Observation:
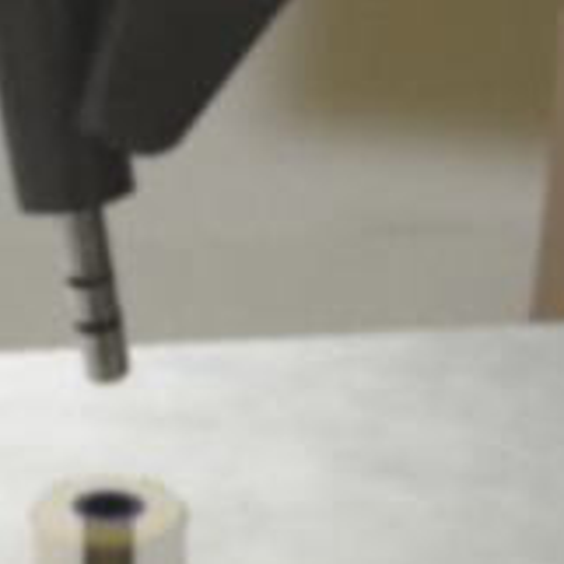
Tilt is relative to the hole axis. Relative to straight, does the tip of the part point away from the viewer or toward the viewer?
away
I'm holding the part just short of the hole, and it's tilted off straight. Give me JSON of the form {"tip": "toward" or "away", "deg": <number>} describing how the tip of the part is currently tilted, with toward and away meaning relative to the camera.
{"tip": "away", "deg": 4}
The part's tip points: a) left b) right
b
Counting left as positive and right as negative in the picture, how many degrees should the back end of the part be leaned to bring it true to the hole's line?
-9°
